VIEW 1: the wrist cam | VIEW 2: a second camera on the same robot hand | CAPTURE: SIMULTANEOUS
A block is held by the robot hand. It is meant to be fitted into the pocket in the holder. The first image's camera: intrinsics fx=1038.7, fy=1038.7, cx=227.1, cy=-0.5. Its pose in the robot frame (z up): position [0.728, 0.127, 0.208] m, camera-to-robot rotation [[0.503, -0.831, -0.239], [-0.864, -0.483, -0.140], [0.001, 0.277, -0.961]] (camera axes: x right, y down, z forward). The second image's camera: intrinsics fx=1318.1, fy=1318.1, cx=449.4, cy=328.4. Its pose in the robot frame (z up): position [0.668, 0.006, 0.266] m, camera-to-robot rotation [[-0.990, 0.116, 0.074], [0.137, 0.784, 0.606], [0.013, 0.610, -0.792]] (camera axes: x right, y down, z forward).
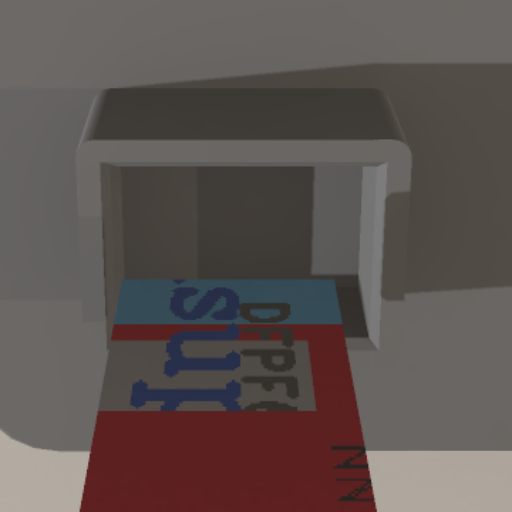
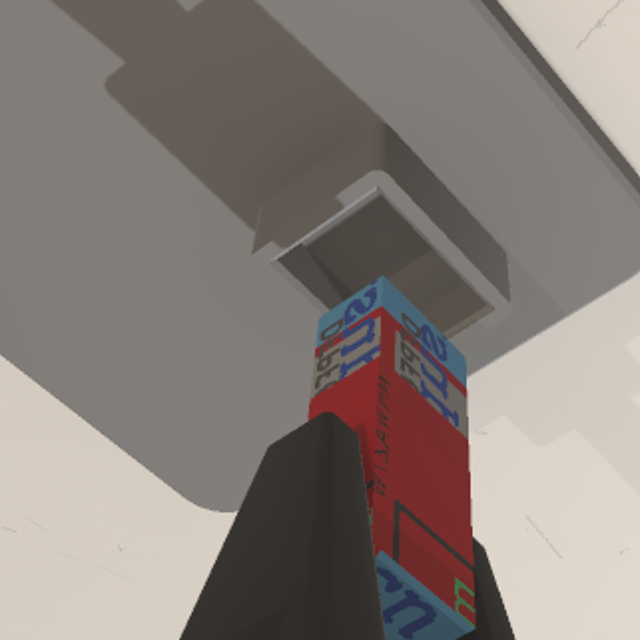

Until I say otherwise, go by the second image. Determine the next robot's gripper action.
It's lined up and straight, so guide it straight in.

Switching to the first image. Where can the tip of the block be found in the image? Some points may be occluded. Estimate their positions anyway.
[227, 333]

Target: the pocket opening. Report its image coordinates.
[243, 258]

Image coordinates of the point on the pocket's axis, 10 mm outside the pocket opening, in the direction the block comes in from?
[245, 326]

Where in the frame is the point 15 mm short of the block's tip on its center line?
[228, 472]

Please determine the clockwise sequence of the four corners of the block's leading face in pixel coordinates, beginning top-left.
[130, 281], [325, 281], [322, 382], [133, 382]

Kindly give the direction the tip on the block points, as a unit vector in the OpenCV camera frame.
[0.00, -0.28, 0.96]

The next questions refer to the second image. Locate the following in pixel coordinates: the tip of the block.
[393, 335]

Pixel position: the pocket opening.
[383, 286]

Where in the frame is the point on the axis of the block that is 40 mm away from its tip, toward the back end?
[385, 584]

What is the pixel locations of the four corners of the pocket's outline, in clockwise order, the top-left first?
[275, 262], [376, 193], [487, 308], [389, 370]

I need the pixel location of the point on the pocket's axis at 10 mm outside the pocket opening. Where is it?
[381, 334]

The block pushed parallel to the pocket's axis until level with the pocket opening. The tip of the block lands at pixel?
[394, 289]

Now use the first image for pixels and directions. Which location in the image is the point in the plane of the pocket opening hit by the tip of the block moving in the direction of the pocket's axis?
[227, 267]
